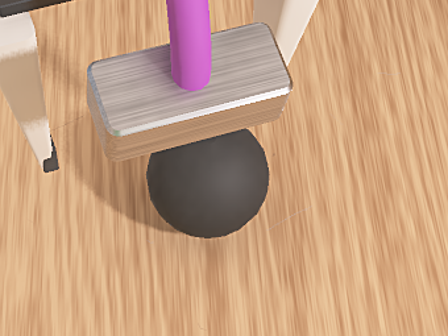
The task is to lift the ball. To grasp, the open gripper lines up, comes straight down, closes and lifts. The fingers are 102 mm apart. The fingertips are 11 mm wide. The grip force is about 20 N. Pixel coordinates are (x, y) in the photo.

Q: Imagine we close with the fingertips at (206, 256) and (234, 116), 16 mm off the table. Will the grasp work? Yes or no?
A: Yes
